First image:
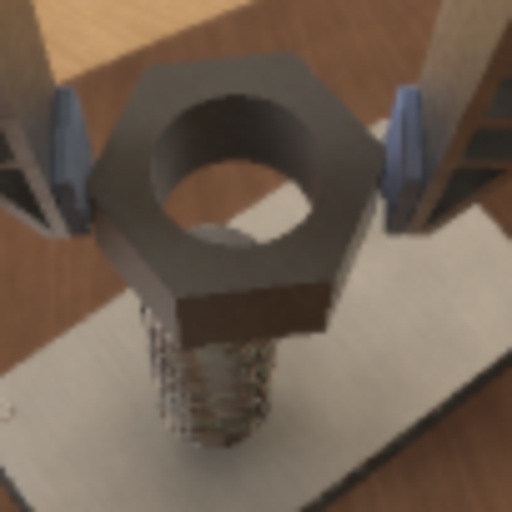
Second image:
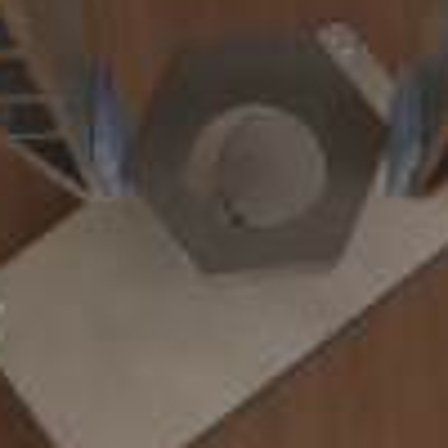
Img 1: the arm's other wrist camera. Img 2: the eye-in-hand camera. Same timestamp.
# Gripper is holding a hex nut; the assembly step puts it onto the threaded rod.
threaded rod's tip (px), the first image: [210, 284]
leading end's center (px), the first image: [236, 229]
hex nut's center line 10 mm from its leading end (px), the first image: [236, 194]
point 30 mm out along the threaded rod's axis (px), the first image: [206, 182]
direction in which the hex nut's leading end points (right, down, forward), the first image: [0.02, 0.38, 0.92]
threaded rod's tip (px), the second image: [278, 166]
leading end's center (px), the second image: [256, 173]
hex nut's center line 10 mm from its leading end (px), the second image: [256, 159]
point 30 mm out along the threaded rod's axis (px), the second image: [284, 119]
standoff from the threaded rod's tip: 10.4 mm
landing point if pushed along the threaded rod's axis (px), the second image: [255, 186]
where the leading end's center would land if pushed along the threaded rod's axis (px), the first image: [236, 262]

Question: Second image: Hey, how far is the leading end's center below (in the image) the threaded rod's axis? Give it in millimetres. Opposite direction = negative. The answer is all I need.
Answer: 3.3

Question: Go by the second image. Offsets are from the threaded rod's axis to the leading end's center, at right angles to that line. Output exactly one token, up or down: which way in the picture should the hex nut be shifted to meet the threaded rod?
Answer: up

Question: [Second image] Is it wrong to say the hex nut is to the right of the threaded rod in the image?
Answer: Yes
